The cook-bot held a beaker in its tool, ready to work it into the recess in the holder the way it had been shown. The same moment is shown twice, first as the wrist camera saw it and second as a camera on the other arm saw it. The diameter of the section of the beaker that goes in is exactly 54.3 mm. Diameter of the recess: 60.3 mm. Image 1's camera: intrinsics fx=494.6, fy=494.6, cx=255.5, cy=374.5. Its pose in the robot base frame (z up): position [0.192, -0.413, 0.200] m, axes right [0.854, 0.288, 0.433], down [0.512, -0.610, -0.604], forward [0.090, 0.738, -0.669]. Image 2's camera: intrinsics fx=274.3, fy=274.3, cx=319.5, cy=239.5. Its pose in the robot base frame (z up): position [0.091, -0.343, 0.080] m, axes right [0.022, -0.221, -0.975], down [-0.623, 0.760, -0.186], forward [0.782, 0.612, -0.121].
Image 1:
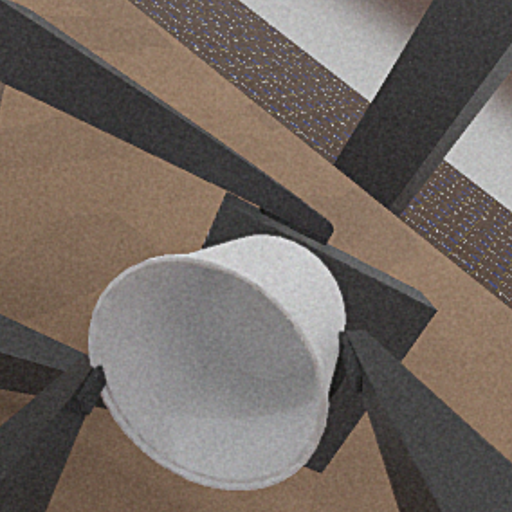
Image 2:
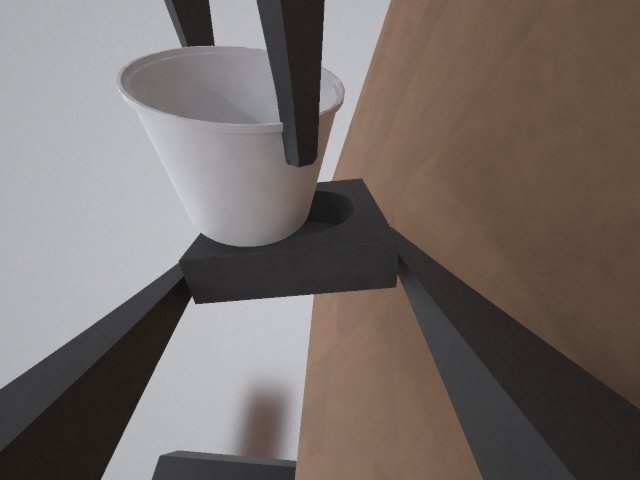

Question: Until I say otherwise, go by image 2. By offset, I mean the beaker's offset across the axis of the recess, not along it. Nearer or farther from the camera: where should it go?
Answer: farther
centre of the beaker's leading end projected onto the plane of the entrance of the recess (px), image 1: (267, 303)
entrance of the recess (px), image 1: (273, 358)
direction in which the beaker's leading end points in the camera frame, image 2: [-0.11, 0.67, 0.73]
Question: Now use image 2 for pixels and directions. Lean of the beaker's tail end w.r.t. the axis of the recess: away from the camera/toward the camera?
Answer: toward
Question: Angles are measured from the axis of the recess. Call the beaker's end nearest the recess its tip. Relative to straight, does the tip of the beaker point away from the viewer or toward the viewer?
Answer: away
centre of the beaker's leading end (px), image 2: (251, 202)
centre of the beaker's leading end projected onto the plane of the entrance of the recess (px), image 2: (255, 222)
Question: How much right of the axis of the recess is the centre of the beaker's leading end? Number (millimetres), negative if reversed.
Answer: -21
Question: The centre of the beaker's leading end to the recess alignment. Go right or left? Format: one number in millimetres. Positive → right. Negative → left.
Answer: +21
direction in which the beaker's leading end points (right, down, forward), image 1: [0.37, -0.46, 0.81]
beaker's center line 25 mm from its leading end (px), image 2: (247, 154)
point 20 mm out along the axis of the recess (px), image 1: (275, 383)
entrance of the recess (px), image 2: (296, 209)
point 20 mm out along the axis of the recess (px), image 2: (291, 171)
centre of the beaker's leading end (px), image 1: (268, 313)
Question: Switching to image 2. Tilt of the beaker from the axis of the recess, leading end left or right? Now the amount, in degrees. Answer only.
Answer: 7° left
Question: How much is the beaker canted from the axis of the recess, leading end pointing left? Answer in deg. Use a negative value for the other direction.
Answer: +7
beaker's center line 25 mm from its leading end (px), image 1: (240, 342)
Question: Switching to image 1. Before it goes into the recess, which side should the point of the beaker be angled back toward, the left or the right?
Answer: It should be angled back toward the left.
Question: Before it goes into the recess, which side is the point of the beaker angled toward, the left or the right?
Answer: It's angled toward the right.
